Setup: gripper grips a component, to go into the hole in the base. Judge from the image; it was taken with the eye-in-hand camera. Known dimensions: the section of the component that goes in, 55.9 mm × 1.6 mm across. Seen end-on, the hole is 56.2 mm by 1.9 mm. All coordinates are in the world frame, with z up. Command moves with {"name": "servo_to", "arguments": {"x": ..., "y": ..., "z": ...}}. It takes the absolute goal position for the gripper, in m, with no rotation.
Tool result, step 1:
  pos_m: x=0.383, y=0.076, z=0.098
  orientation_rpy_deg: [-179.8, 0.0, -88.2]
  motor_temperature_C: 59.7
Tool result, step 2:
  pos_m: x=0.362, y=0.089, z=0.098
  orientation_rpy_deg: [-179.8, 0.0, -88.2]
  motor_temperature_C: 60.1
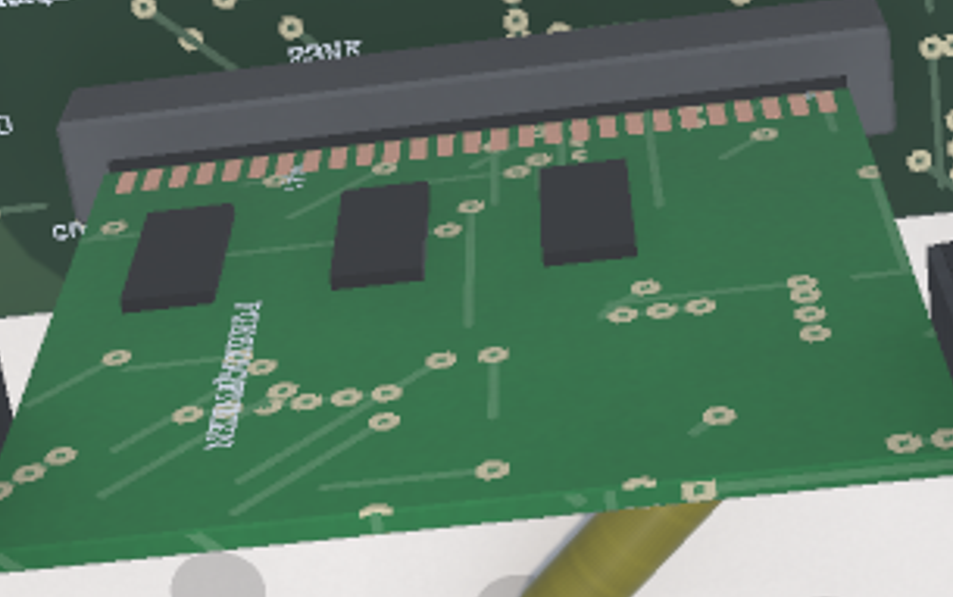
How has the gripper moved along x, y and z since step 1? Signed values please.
x=-0.021, y=0.013, z=0.000
